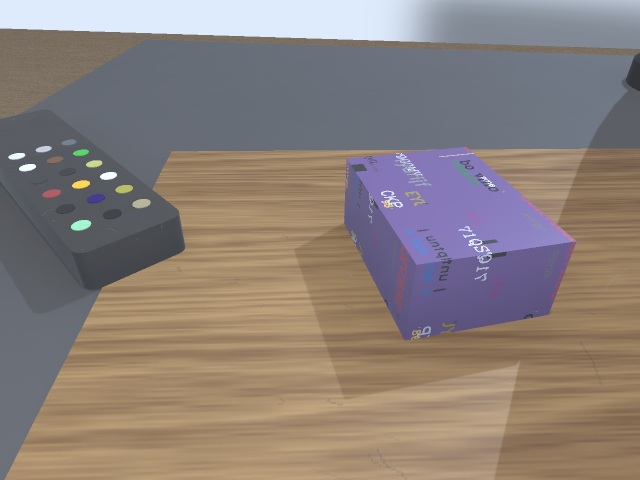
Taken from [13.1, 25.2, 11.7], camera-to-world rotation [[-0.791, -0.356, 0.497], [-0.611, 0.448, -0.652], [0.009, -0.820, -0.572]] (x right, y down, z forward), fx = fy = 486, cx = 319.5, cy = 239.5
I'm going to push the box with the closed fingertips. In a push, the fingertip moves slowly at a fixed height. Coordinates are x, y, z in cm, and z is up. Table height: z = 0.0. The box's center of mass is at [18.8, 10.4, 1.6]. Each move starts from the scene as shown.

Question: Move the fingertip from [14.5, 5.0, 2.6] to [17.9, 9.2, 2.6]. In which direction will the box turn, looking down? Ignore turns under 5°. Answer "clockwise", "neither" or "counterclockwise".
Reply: neither

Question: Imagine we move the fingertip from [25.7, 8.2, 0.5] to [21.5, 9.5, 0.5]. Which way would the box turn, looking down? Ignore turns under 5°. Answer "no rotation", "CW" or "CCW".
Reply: no rotation

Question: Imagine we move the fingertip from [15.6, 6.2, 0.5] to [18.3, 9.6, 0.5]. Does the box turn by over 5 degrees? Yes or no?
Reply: No

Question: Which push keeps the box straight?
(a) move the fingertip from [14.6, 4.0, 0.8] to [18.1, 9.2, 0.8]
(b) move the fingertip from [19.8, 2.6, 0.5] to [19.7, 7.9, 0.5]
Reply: (a)

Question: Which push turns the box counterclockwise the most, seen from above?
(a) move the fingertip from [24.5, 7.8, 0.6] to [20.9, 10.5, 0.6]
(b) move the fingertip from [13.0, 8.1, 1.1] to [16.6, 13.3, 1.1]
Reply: (a)
